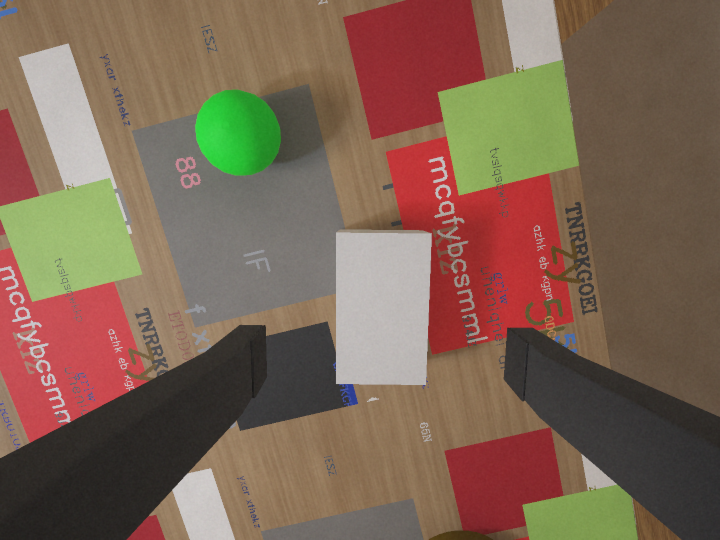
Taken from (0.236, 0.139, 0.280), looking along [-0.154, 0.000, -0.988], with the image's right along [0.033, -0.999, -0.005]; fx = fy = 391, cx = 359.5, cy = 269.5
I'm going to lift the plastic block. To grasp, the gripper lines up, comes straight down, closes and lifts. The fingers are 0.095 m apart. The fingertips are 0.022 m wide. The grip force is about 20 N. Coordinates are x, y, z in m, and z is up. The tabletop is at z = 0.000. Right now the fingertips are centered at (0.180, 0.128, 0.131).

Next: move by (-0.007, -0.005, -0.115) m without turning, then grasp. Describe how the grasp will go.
It's held firmly, and lifts cleanly.
